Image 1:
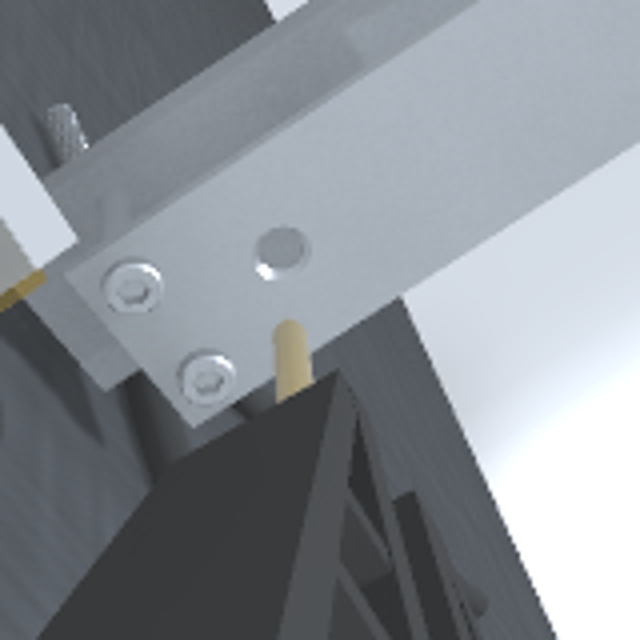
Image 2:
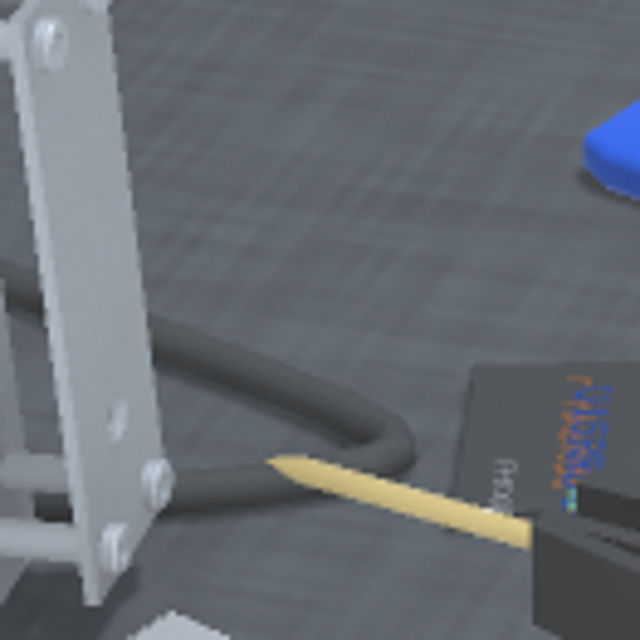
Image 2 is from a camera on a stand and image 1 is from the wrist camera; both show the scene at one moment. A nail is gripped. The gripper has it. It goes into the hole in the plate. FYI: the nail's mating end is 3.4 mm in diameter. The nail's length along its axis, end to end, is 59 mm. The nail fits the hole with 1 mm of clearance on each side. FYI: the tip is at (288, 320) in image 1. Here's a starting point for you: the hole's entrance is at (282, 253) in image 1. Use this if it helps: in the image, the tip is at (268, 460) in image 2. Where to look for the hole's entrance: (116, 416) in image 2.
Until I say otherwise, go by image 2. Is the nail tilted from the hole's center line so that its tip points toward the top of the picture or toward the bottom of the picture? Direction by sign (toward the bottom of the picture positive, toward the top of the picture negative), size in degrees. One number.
-9
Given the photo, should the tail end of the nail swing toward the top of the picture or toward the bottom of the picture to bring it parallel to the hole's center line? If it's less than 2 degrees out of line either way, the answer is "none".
Up
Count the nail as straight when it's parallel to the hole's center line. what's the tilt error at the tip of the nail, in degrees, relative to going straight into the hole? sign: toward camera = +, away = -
-13°
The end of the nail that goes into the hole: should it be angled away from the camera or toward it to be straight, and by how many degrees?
Toward the camera, 13°
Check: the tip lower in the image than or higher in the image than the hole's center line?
Lower
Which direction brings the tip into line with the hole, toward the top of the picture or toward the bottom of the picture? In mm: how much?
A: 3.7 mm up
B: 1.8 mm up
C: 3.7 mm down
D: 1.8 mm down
A
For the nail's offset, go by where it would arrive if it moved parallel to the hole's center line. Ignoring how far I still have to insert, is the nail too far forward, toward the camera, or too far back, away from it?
It's too far forward.
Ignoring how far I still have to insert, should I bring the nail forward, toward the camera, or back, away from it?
I should bring it back.
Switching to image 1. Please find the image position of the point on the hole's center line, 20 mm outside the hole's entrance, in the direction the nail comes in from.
(316, 343)
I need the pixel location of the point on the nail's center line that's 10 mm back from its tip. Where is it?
(291, 352)
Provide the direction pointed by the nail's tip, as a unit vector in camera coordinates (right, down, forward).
[-0.02, -0.23, 0.97]
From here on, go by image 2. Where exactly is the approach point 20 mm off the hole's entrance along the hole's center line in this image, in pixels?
(262, 431)
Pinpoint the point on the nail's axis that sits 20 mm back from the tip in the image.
(399, 498)
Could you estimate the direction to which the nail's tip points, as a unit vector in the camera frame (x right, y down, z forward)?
[-0.89, -0.22, 0.39]
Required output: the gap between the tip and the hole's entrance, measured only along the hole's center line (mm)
22.8 mm
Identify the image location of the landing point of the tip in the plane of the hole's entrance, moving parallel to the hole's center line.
(101, 443)
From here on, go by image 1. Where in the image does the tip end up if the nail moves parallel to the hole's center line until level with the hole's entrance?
(251, 219)
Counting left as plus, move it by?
-1.9 mm
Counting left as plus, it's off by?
1.9 mm
